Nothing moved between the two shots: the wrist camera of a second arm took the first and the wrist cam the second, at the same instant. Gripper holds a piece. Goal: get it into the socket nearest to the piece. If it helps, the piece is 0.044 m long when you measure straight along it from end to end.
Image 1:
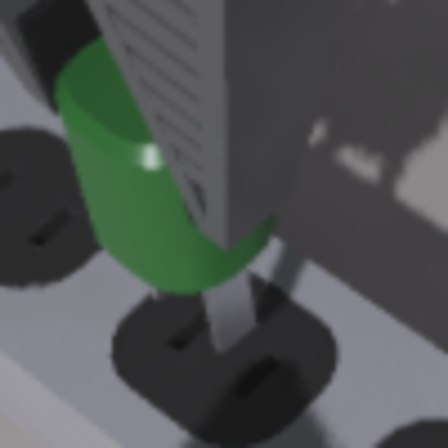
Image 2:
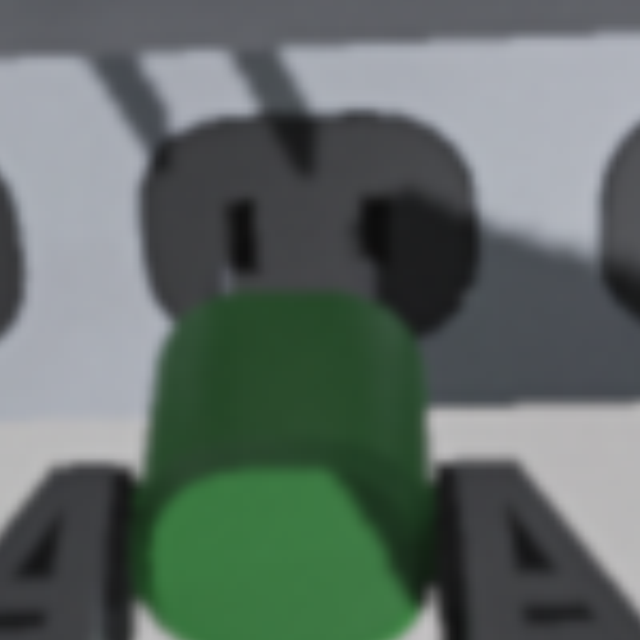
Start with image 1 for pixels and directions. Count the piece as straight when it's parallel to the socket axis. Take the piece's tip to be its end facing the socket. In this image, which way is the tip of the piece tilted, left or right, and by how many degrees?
Left, 4 degrees

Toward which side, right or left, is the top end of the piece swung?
right

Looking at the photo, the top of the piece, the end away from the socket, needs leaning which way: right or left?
left
